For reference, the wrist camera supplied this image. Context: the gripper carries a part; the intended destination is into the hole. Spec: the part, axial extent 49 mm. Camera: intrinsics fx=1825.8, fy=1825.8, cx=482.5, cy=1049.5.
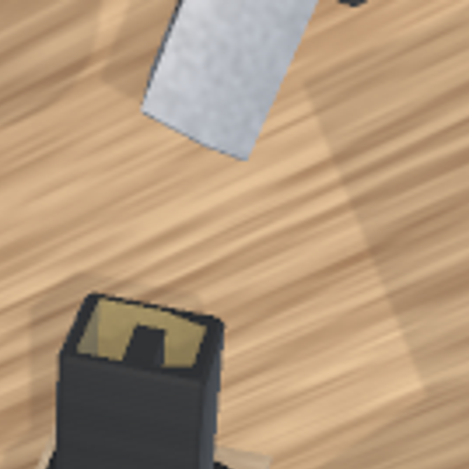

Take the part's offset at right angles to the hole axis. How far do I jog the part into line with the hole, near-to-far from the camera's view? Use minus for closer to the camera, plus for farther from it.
+3 mm

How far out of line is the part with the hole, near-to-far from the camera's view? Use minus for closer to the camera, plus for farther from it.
-3 mm

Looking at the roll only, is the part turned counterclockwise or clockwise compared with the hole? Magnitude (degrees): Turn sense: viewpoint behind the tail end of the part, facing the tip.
counterclockwise, 5°

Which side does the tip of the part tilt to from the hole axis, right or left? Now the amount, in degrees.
left, 19°

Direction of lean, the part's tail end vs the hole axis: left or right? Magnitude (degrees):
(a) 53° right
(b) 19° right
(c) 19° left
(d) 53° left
b

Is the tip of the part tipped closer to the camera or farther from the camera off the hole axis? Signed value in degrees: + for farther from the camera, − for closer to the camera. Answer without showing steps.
-1
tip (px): (196, 121)
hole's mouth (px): (144, 335)
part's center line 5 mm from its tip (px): (227, 47)
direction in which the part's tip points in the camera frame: [-0.49, 0.64, 0.59]
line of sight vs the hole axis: 64°
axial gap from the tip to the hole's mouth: 16 mm
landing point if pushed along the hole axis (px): (180, 356)
